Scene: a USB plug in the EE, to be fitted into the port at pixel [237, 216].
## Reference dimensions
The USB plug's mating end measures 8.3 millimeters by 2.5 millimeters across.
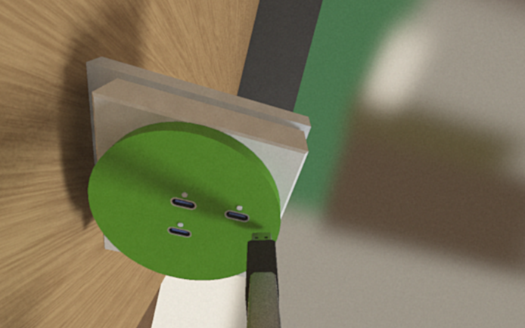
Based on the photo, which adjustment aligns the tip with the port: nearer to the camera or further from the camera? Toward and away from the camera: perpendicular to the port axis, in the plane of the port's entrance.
nearer
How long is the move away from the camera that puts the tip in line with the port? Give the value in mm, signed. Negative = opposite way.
-7
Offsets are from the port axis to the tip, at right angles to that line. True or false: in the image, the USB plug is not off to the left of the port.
True
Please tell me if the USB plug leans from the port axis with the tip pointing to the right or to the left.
left
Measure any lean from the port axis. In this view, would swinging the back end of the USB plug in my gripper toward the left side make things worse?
No
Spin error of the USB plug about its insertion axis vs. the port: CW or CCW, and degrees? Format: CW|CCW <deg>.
CCW 16
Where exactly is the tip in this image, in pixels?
(261, 234)
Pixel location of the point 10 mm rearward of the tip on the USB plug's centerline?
(261, 252)
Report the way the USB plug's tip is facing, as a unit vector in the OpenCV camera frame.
[-0.02, -0.58, 0.81]
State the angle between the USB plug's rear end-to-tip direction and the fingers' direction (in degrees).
0°
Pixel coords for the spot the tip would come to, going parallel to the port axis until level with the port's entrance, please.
(261, 231)
